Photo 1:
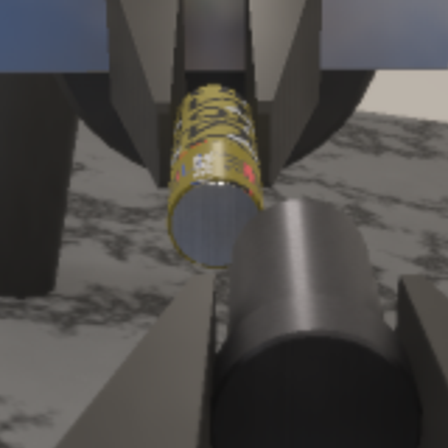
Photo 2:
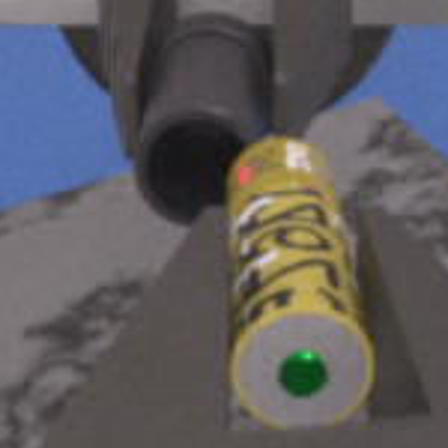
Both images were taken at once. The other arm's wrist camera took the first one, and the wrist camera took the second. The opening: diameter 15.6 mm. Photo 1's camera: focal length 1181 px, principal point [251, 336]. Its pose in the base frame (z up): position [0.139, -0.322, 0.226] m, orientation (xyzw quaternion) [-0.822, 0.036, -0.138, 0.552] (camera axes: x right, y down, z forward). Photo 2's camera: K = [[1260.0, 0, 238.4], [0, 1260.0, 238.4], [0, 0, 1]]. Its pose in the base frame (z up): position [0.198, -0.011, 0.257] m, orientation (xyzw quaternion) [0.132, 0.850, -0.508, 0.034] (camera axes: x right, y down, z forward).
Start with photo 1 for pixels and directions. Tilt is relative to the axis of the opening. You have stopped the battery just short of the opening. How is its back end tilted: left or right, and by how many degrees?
Left, 2°
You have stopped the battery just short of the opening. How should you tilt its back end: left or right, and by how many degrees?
Right, 2°
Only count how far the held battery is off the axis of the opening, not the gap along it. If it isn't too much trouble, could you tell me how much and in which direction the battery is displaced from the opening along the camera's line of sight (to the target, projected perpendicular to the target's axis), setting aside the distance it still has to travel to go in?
2.1 mm toward the camera
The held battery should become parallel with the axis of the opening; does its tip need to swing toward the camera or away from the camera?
Toward
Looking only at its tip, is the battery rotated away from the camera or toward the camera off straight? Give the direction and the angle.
Away from the camera, 2°
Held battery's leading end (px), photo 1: [216, 224]
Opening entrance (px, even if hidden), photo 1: [299, 264]
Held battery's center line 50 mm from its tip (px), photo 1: [214, 123]
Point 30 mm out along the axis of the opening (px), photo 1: [292, 195]
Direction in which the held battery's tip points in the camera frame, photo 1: [0.04, 0.45, -0.89]
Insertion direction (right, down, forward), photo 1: [0.00, 0.42, -0.91]
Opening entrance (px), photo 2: [198, 169]
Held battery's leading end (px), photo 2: [280, 187]
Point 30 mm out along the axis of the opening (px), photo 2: [186, 263]
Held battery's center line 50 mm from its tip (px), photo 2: [302, 371]
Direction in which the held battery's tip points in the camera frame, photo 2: [-0.01, -0.40, 0.92]
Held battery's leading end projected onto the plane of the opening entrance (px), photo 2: [280, 157]
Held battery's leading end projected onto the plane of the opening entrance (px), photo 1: [214, 251]
